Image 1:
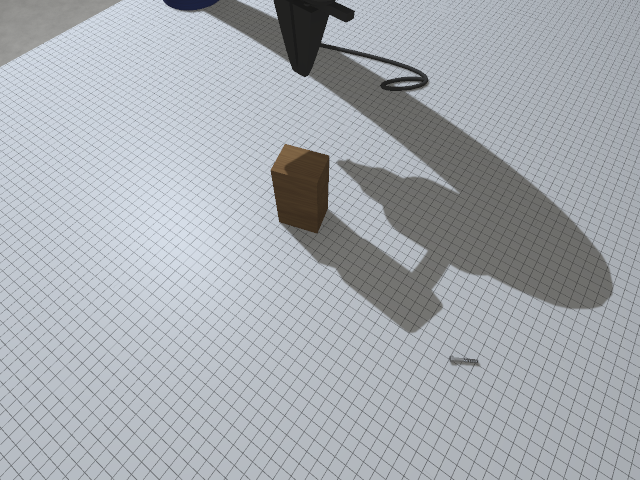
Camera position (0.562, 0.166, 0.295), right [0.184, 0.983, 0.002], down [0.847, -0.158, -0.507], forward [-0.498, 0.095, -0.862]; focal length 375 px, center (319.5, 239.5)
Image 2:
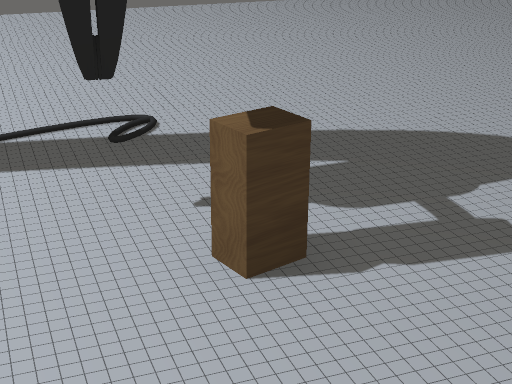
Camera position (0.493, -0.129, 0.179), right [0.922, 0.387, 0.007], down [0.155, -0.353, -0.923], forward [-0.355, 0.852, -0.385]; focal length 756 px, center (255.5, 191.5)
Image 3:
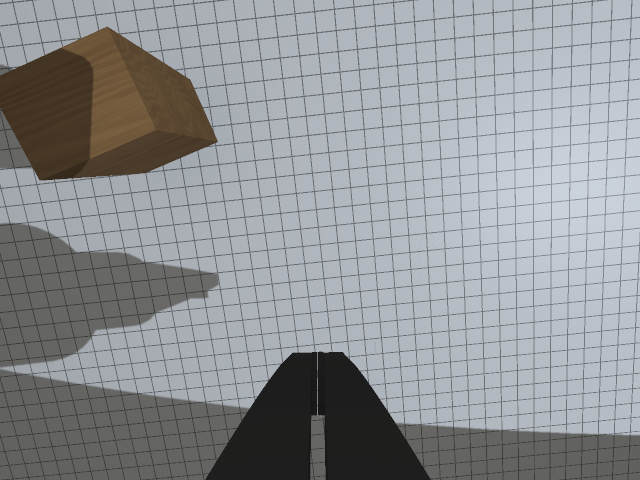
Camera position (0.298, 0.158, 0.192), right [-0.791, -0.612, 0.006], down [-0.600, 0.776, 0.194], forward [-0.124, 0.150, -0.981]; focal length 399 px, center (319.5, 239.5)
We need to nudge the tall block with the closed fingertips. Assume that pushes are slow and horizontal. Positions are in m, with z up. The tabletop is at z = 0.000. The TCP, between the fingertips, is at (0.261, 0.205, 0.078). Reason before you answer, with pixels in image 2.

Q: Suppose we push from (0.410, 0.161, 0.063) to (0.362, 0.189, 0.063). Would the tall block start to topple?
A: Center of mass: (259, 190)
Path: (339, 173) to (260, 139)
The push is 0.063 m up, and the edge of the base is 0.015 m past the center of mass.
Tipping takes table friction over about 0.2, and most tables have more.
Answer: Yes.
